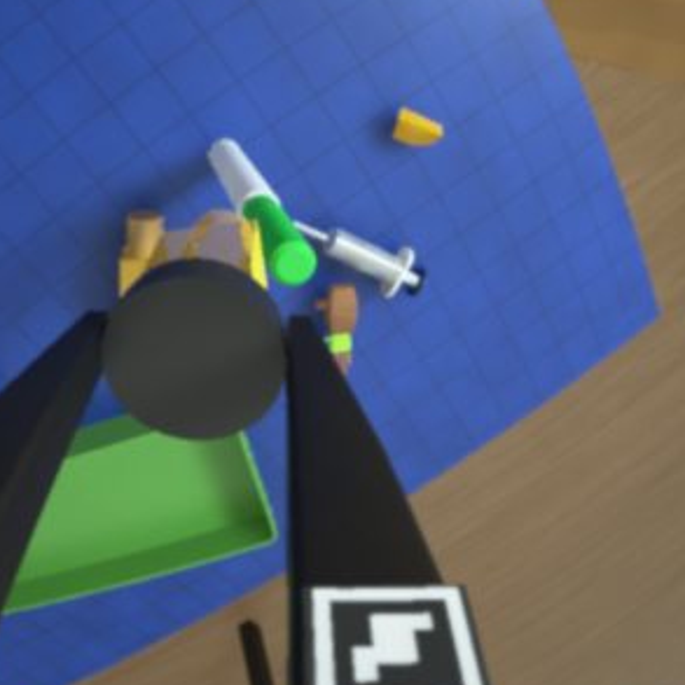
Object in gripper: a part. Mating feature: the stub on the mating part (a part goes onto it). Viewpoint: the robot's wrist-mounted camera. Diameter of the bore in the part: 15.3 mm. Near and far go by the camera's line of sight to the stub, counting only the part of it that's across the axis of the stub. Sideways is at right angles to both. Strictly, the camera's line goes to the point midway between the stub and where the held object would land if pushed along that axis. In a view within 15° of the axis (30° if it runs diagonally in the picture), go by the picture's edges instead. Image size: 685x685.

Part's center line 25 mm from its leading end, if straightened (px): (234, 271)
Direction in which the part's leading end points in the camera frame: [0.03, -0.45, 0.89]

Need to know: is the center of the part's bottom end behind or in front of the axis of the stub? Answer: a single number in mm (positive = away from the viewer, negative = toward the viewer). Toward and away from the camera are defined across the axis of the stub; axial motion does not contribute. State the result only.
-18.1
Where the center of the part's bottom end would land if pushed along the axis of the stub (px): (221, 237)
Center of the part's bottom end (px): (222, 240)
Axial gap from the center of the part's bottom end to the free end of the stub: 1.9 mm
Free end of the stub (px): (293, 266)
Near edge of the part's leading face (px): (208, 212)

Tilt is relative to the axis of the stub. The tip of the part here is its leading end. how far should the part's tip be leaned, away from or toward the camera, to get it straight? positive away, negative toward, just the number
-5.3°

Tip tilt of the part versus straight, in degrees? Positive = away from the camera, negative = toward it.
+5.3°
